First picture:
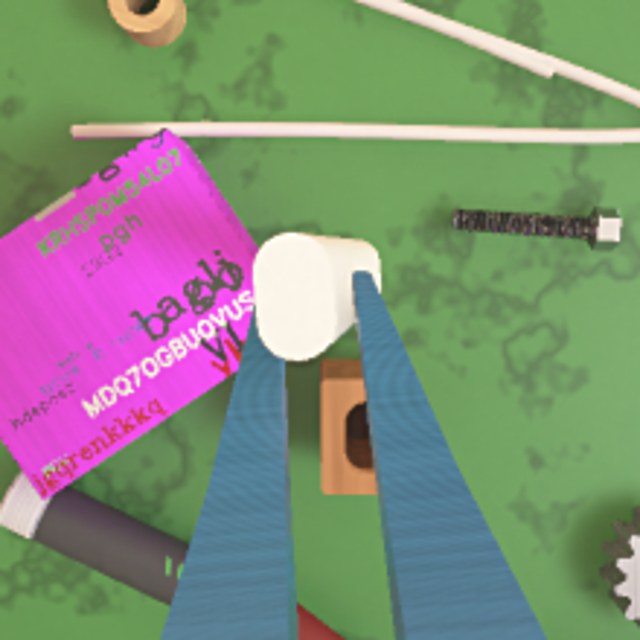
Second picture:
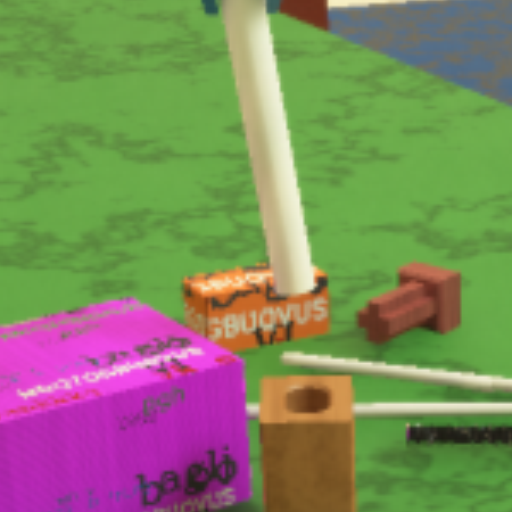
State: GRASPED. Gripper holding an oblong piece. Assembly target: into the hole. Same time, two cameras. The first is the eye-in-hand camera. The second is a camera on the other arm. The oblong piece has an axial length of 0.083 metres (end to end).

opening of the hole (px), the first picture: (366, 436)
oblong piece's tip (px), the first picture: (357, 275)
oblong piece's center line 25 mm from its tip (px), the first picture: (345, 279)
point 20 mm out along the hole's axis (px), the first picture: (372, 458)
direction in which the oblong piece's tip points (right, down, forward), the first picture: [0.16, 0.00, 0.99]
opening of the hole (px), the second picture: (306, 398)
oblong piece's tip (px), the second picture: (294, 284)
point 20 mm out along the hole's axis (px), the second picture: (303, 308)
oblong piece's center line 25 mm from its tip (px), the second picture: (274, 176)
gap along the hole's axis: 13.0 mm
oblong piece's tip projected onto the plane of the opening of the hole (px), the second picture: (297, 338)
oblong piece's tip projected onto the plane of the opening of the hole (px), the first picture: (355, 273)
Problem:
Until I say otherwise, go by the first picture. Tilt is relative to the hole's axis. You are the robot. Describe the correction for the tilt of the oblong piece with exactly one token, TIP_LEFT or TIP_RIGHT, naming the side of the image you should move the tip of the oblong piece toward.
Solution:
TIP_LEFT
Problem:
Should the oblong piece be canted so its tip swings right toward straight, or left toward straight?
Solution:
Left
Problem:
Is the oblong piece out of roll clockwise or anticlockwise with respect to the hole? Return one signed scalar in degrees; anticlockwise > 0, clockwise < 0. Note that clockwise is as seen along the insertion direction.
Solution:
5
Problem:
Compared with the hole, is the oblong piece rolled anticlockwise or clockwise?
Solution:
anticlockwise
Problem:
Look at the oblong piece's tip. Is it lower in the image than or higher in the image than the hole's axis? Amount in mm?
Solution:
higher, 35.4 mm
